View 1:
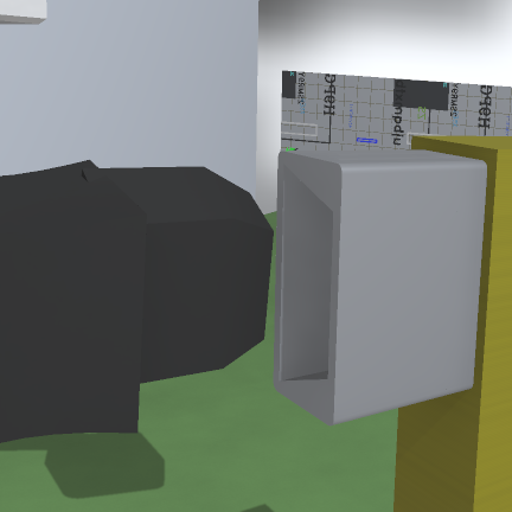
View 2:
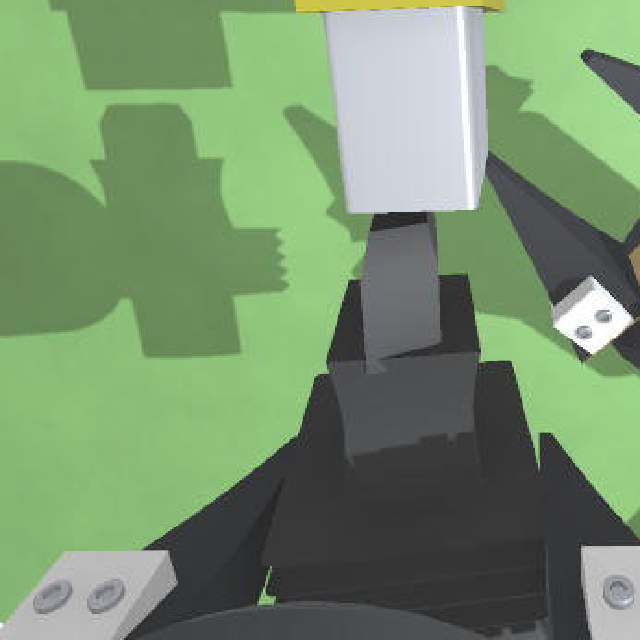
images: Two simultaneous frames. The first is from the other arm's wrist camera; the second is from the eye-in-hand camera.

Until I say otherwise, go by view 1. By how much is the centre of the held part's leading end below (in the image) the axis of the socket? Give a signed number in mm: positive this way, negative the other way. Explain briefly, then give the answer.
Leading end at (256,275), socket at (304,285)
Gap along the axis ≈ 6.1 mm
Pushed straight in, it lands at (288,271)
Its miss has a component of 15.9 px up in the image
Scale that way ≈ 5.67 px/mm
Offset = 15.9 / 5.67 = 2.8 mm
Answer: -2.8
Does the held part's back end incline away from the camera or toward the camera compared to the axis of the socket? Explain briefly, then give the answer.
If it were straight, the held part would be seen about 64° from end-on
It's seen about 66° from end-on
Its back end leans 66 - 64 = 2° away from the camera, so its leading end points toward the camera
Answer: away
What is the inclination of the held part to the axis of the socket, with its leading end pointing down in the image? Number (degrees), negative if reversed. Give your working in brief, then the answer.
Leading end at (256,275)
30 mm back along its center line: (66,296)
If it were straight, that would be at (68,297)
The difference has a component of 1.7 px up in the image
At about 6.67 px/mm, that's 1.7 / 6.67 = 0.3 mm
Its back end leans asin(0.3 / 30) = 1° that way, so its leading end points down in the image
Answer: +1
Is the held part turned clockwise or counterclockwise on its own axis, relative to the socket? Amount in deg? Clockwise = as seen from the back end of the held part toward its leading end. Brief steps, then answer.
Across its leading end, its midline runs from (250,343) to (262,203)
Matched to the socket, that would run from (255,347) to (257,200)
So it's rolled about 9° clockwise
Answer: clockwise, 9°
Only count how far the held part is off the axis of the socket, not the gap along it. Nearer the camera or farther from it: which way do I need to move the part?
Nearer the camera.
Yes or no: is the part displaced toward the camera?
No
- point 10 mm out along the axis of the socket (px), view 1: (250,292)
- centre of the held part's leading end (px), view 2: (401,206)
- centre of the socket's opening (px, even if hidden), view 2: (430,175)
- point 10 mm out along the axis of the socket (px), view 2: (433,222)
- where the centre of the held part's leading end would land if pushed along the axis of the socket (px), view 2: (398,177)
